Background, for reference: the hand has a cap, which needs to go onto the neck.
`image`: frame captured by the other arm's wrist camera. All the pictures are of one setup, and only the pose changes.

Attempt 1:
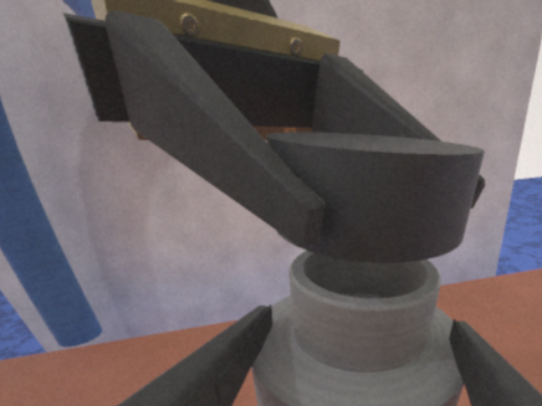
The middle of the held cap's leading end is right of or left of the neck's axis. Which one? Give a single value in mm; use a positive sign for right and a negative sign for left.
0.0
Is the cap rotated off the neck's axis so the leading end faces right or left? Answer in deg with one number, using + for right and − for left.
0
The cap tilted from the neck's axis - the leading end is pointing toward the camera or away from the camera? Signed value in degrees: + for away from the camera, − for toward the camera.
0
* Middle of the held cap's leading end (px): [368, 224]
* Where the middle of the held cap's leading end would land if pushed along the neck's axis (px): [365, 266]

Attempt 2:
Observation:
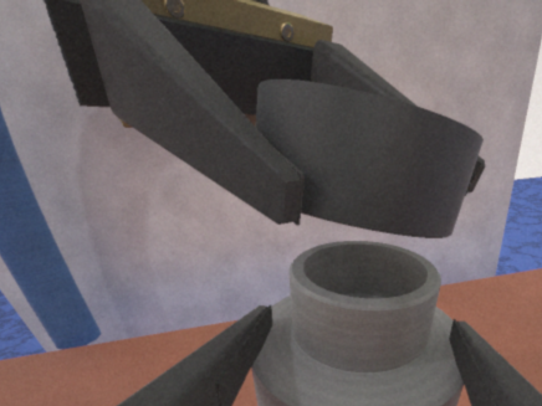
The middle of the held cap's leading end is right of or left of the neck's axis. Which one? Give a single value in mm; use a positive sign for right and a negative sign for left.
-3.8
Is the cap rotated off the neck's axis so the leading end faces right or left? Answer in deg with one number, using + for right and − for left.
-9
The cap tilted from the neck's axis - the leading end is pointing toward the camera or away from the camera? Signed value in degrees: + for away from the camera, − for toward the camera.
-8
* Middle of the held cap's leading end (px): [354, 209]
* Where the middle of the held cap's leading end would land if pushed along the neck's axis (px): [351, 270]

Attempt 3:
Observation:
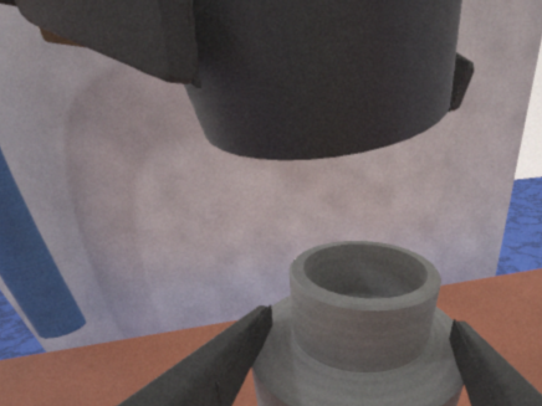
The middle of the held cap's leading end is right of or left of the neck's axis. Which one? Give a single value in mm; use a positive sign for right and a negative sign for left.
-10.4
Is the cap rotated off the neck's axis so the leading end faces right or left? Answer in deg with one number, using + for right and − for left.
8
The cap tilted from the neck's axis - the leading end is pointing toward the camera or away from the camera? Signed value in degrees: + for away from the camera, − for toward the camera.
16
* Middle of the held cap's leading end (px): [327, 110]
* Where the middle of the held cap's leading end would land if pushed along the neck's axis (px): [326, 273]

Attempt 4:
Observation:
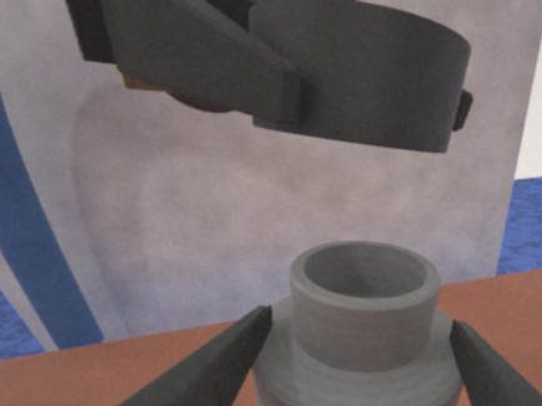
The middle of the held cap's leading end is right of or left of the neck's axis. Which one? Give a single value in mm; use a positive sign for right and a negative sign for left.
-5.5
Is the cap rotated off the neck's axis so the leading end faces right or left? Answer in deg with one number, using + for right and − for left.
-4
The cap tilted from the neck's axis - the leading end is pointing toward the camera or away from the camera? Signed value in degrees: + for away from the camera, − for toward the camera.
-2
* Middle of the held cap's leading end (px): [352, 139]
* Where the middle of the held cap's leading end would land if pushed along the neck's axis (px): [347, 252]

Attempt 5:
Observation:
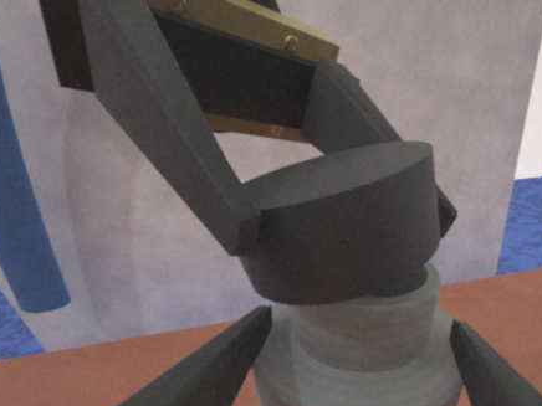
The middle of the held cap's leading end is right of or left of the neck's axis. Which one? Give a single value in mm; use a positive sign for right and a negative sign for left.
-6.0
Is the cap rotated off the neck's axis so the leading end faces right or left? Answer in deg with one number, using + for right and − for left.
16
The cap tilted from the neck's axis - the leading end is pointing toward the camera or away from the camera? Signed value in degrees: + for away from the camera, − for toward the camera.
3
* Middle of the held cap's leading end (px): [343, 250]
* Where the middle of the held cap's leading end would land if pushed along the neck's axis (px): [342, 274]

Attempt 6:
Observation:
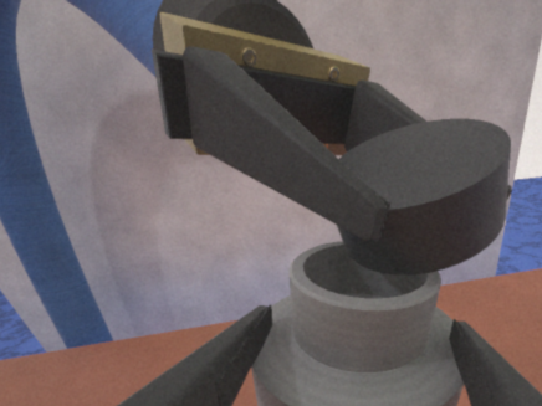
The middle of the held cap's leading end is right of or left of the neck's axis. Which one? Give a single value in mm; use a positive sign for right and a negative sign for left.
13.5
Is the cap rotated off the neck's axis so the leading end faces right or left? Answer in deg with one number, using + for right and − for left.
17
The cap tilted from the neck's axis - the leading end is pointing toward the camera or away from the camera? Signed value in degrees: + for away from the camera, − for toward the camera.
18
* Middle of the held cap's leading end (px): [418, 221]
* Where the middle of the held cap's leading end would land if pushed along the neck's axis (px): [413, 251]

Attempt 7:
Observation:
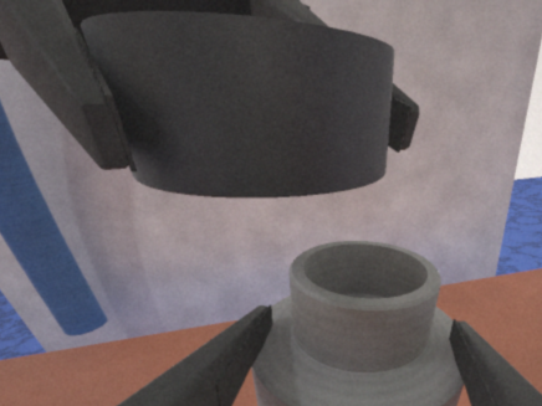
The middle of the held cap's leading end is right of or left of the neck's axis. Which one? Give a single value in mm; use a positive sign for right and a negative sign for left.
-22.2
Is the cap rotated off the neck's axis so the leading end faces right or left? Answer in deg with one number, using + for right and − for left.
2
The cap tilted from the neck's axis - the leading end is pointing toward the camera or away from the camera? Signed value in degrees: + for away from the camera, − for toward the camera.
1
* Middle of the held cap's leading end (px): [270, 168]
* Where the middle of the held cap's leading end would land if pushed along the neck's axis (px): [279, 278]
